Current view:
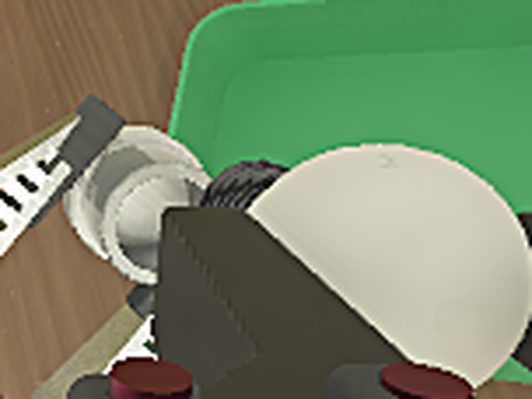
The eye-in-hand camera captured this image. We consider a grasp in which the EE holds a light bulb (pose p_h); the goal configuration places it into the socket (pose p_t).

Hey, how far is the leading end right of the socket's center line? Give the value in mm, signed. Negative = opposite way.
2.3
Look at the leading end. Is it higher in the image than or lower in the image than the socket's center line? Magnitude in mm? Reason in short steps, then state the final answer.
Leading end at (248, 212), socket at (166, 225)
Gap along the axis ≈ 25.8 mm
Pushed straight in, it lands at (186, 168)
Its miss has a component of 57.7 px up in the image
Scale that way ≈ 6.36 px/mm
Offset = 57.7 / 6.36 = 9.1 mm
Final answer: higher, 9.1 mm
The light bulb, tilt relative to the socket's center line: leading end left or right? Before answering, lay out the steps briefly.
Leading end at (248, 212)
30 mm back along its center line: (373, 277)
If it were straight, that would be at (360, 292)
The difference has a component of 11.1 px right
At about 10.29 px/mm, that's 11.1 / 10.29 = 1.1 mm
Its back end leans asin(1.1 / 30) = 2° that way, so its leading end points left
Final answer: left
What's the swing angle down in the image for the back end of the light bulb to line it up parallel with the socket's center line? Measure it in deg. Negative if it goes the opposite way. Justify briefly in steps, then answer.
Leading end at (248, 212)
30 mm back along its center line: (373, 277)
If it were straight, that would be at (360, 292)
The difference has a component of 15.3 px up in the image
At about 9.74 px/mm, that's 15.3 / 9.74 = 1.6 mm
Its back end leans asin(1.6 / 30) = 3° that way, so its leading end points down in the image
Final answer: 3
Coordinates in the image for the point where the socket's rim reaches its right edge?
(216, 225)
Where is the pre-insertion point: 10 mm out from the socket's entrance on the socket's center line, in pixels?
(186, 244)
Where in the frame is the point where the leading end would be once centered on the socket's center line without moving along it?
(223, 280)
